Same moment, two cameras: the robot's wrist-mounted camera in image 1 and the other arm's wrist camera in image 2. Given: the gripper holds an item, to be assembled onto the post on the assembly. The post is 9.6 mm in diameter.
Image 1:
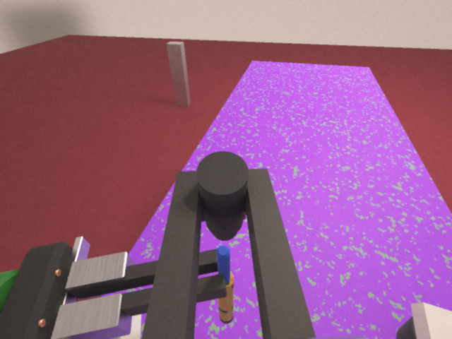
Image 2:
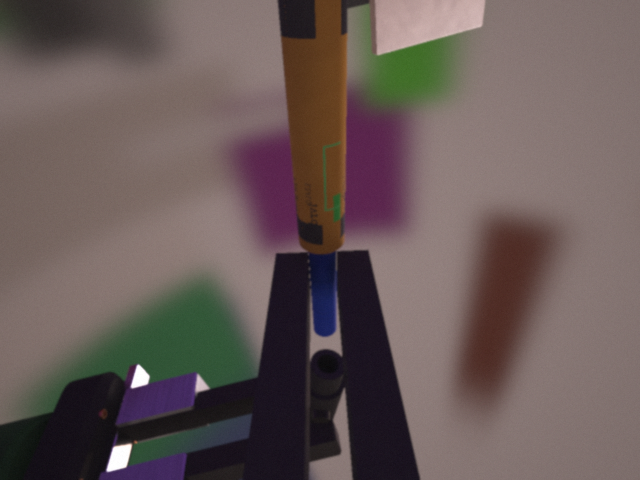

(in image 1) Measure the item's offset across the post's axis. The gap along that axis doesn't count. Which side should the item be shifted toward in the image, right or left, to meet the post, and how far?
Left, 2 mm
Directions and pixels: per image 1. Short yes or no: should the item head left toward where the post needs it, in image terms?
Yes
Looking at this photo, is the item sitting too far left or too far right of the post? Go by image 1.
It's sitting too far right.
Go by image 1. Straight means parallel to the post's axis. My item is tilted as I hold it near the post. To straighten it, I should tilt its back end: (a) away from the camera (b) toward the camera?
a
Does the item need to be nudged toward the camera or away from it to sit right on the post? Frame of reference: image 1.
Toward it
